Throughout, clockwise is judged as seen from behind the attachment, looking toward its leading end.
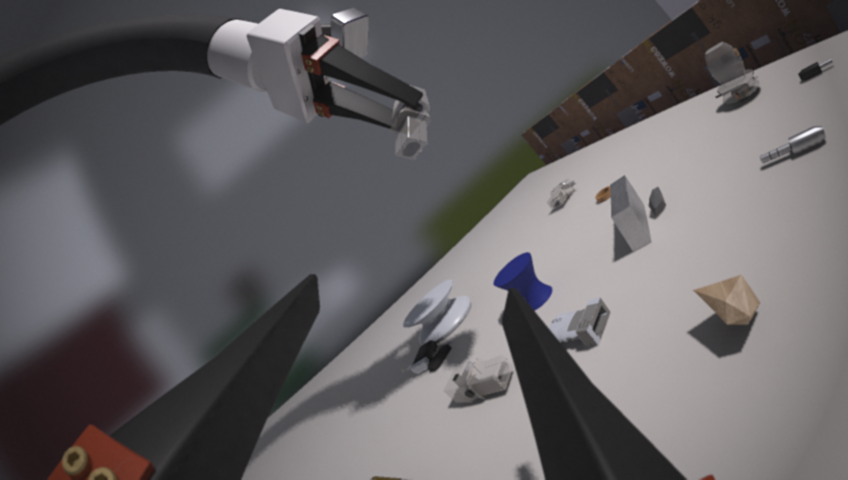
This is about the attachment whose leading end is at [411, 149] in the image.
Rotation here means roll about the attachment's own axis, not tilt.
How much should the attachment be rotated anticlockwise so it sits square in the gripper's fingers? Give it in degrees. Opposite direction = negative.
-20
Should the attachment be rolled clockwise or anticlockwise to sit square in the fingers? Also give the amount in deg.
20° clockwise
